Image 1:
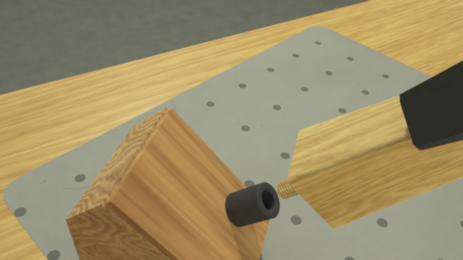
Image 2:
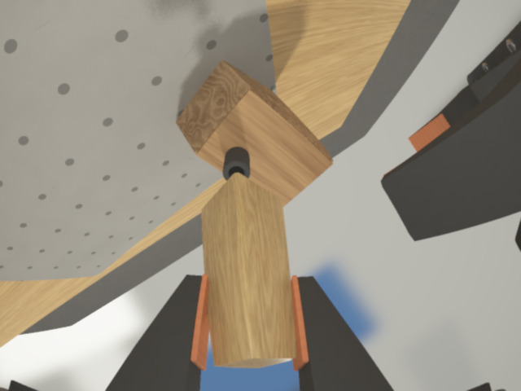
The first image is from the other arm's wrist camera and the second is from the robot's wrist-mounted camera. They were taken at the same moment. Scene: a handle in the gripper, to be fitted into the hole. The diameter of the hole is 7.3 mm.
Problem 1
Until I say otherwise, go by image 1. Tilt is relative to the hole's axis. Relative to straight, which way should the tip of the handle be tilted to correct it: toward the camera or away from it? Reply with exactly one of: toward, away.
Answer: toward
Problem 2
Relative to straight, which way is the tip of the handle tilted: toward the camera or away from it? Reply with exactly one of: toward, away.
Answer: away
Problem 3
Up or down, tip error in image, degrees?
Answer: Down 3°
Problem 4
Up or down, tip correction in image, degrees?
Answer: Up 3°
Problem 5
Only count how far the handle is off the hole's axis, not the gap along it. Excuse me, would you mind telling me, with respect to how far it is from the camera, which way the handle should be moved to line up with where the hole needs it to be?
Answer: Farther from the camera
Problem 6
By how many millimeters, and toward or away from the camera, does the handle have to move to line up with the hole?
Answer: 1.6 mm away from the camera.
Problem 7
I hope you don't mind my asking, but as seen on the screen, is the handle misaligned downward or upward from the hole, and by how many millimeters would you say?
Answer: Upward, 1.7 mm
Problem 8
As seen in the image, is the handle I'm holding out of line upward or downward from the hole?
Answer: upward
